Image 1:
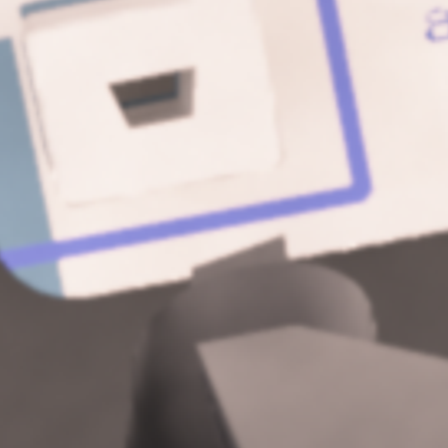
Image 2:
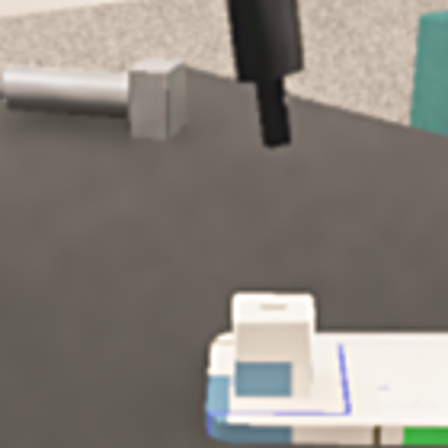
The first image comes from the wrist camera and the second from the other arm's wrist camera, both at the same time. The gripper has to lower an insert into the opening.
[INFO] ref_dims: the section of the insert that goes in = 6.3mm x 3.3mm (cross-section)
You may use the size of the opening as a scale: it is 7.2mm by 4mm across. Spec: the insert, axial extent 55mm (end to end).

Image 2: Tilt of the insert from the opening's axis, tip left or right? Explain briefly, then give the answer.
Tip at (279, 144)
20 mm back along its center line: (266, 36)
If it were straight, that would be at (280, 34)
The difference has a component of 14.8 px left
At about 5.18 px/mm, that's 14.8 / 5.18 = 2.9 mm
Its tail end leans asin(2.9 / 20) = 8° that way, so its tip points right
=> Right

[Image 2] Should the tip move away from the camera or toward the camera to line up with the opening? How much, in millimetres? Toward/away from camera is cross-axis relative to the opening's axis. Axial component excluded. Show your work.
Tip at (279, 144), opening at (273, 306)
Gap along the axis ≈ 36.6 mm
Pushed straight in, it lands at (276, 316)
Its miss has a component of 9.8 px toward the camera
Scale that way ≈ 1.73 px/mm
Offset = 9.8 / 1.73 = 5.7 mm
=> 5.7 mm away

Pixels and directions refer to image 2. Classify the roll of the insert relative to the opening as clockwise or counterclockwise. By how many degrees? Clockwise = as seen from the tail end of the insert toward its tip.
12° counterclockwise

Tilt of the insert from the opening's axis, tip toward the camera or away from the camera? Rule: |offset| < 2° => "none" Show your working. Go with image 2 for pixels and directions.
If it were straight, the insert would be seen about 76° from end-on
It's seen about 73° from end-on
Its tail end leans 76 - 73 = 3° toward the camera, so its tip points away from the camera
=> Away
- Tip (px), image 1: (247, 272)
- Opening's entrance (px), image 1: (156, 99)
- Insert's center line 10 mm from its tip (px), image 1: (250, 324)
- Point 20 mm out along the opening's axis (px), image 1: (187, 142)
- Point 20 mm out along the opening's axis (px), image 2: (274, 218)
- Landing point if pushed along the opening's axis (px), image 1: (177, 166)
